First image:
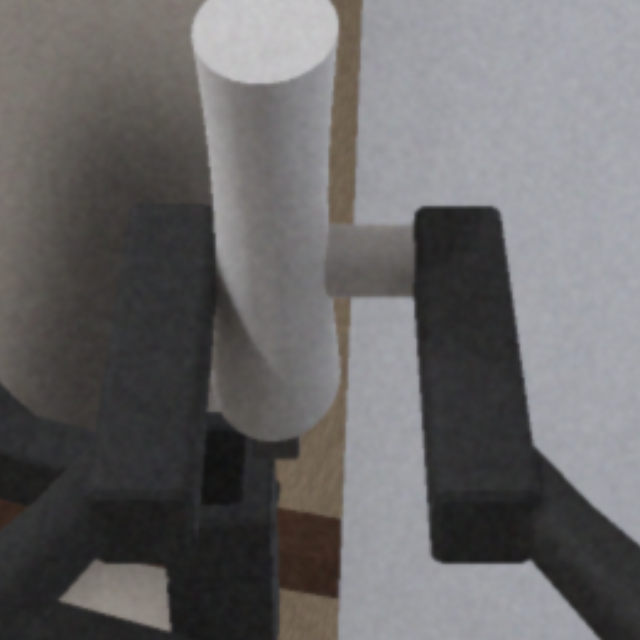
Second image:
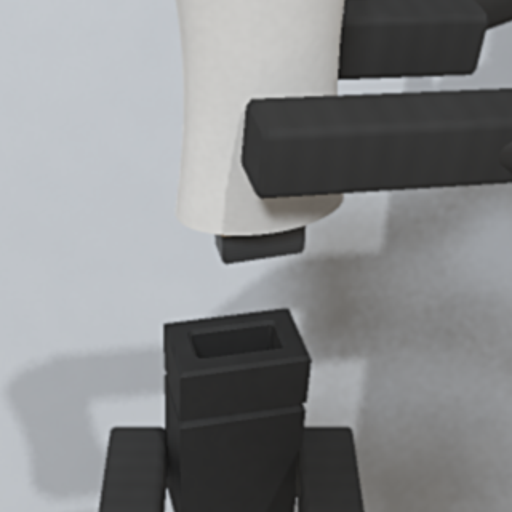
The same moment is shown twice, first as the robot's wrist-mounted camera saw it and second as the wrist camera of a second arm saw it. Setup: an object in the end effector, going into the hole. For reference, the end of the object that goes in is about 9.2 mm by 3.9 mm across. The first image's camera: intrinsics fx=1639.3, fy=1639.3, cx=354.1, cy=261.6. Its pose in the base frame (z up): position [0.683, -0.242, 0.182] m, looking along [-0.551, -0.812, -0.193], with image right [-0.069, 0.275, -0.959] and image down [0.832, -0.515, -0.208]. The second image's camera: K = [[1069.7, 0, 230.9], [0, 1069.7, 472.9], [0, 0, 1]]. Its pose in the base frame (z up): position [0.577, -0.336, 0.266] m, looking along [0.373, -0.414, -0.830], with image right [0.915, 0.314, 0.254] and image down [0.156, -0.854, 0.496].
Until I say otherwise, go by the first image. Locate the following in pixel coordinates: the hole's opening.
x=220, y=463

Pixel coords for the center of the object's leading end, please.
x=278, y=425

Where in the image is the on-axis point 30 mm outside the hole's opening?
x=205, y=176

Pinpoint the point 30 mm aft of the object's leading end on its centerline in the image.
x=268, y=105

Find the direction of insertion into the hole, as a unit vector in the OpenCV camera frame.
[-0.01, 0.81, 0.59]

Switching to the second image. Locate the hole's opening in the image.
x=236, y=338

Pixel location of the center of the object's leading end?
x=259, y=248

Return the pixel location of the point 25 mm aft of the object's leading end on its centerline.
x=261, y=19

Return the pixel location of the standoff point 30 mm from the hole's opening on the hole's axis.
x=248, y=74

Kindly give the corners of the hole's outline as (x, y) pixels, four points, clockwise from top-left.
x=189, y=332, x=273, y=321, x=283, y=345, x=198, y=356

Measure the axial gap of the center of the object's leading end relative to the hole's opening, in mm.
7.6 mm

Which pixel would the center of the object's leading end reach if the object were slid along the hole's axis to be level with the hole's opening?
x=256, y=305

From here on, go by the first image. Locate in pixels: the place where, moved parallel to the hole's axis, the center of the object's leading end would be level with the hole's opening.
x=279, y=491

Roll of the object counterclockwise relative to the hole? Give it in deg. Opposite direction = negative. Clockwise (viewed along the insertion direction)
-1

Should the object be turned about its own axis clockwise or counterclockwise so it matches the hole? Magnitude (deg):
counterclockwise, 1°

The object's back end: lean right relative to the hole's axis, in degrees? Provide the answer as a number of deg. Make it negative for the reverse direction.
0

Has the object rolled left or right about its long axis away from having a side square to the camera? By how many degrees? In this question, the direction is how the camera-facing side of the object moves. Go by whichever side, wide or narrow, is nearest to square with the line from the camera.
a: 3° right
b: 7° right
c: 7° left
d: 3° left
d

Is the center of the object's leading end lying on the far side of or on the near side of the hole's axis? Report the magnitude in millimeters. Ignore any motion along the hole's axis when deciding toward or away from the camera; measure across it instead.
near side, 3.9 mm

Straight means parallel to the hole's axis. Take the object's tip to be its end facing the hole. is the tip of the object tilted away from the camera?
no

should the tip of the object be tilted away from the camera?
yes

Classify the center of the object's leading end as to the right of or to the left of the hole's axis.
right

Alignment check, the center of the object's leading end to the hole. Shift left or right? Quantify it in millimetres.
left, 5.1 mm

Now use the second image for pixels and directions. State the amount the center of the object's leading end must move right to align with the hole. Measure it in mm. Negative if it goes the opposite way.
-2.0

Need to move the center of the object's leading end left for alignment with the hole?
yes
